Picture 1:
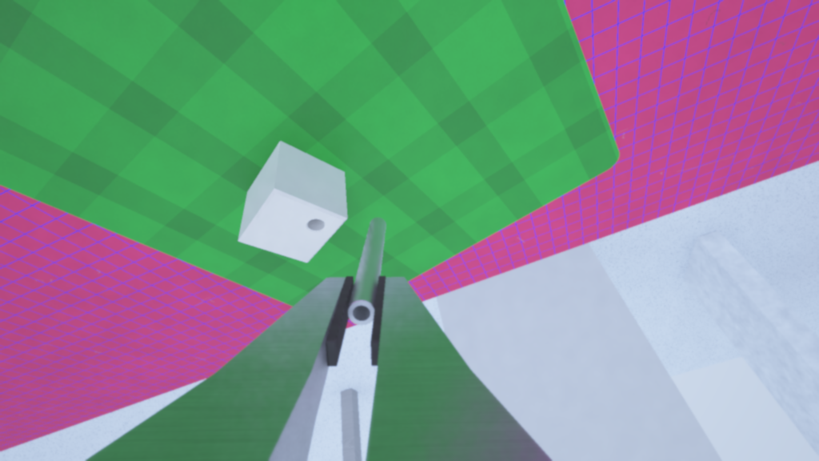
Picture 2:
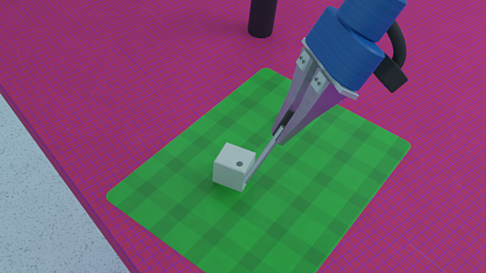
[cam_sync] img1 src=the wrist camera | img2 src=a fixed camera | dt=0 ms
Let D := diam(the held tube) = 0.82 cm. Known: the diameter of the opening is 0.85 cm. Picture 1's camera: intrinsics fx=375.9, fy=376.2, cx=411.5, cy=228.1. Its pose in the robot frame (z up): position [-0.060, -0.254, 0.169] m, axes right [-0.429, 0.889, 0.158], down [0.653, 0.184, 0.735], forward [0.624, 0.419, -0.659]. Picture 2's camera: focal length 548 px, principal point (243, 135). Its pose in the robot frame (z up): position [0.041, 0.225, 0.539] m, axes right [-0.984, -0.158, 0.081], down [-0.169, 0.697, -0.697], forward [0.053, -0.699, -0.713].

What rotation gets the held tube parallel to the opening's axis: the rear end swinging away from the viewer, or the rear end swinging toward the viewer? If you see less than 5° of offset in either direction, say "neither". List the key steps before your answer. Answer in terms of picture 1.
If it were straight, the held tube would be seen about 47° from end-on
It's seen about 18° from end-on
Its rear end leans 47 - 18 = 29° toward the viewer, so its tip points away from the viewer
Answer: away
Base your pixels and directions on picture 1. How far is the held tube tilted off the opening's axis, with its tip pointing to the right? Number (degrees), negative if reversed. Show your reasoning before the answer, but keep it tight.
Tip at (377, 225)
50 mm back along its center line: (370, 265)
If it were straight, that would be at (389, 312)
The difference has a component of 19.0 px to the left
At about 2.53 px/mm, that's 19.0 / 2.53 = 7.5 mm
Its rear end leans asin(7.5 / 50) = 9° that way, so its tip points to the right
Answer: 9
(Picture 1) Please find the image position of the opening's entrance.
(316, 225)
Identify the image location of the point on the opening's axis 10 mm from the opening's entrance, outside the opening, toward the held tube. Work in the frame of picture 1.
(315, 241)
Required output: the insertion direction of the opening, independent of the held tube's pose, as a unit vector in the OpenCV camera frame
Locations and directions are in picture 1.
[-0.16, -0.73, 0.66]
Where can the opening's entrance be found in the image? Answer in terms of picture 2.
(239, 163)
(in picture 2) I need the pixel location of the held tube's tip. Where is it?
(245, 181)
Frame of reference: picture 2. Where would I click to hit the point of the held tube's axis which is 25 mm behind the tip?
(256, 166)
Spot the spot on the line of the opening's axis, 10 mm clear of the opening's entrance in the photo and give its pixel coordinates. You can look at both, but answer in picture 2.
(240, 158)
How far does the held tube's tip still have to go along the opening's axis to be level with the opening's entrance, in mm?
2.3 mm
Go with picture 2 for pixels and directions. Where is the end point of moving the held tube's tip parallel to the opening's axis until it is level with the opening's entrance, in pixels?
(244, 182)
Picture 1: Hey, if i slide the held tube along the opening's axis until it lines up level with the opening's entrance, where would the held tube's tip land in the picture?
(377, 221)
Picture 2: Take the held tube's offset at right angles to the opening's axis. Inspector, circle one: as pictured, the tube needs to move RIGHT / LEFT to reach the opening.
Left
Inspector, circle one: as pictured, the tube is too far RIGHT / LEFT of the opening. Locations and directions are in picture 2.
Right
